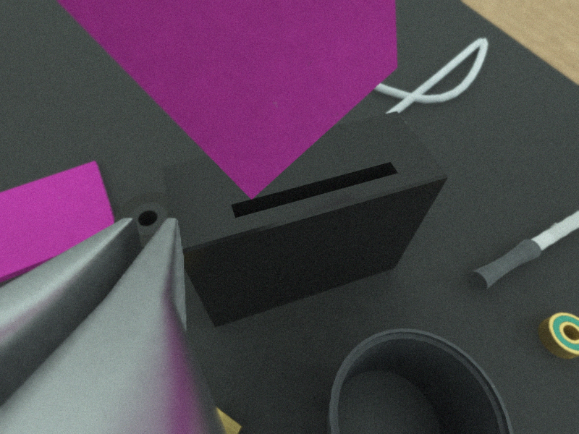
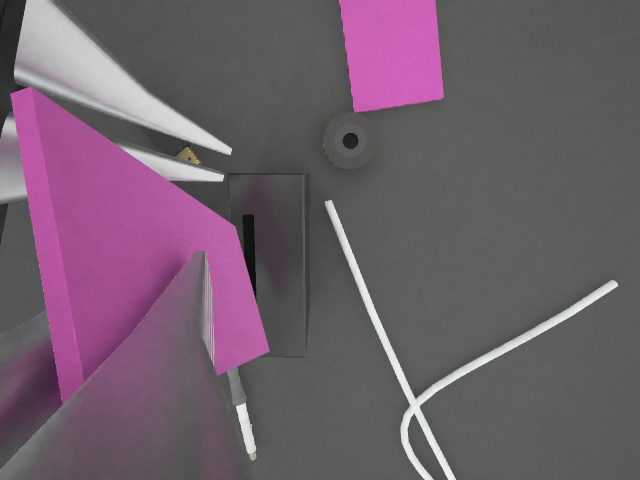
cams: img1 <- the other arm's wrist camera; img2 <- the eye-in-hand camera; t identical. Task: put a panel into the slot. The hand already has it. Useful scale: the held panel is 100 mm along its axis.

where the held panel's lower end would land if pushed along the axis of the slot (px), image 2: [256, 274]
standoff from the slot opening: 21.3 mm
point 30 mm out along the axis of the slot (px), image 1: [327, 111]
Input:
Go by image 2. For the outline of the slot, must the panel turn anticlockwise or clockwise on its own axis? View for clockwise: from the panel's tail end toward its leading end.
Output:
clockwise
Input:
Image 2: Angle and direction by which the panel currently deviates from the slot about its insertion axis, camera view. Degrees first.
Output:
19° counterclockwise
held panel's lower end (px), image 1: [320, 130]
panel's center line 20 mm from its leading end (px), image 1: [301, 78]
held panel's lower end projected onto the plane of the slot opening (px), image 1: [314, 180]
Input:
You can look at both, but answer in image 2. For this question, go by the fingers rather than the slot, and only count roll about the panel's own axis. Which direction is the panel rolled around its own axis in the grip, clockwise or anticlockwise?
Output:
anticlockwise
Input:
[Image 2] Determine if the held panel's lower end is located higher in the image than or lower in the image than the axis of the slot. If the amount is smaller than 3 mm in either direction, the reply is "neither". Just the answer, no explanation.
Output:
neither
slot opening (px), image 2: [250, 273]
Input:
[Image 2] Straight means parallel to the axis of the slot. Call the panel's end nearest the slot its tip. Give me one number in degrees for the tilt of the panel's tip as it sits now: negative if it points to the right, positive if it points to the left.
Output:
-5°
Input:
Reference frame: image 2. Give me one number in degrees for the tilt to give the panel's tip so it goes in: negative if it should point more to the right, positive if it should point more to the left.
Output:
+5°
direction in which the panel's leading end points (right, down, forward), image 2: [0.10, 0.17, 0.98]
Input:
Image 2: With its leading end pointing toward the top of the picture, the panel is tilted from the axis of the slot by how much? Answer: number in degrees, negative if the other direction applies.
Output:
-21
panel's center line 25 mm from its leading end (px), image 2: [226, 283]
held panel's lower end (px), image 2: [248, 288]
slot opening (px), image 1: [317, 188]
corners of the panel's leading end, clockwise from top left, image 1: [244, 191], [387, 62], [397, 68], [251, 200]
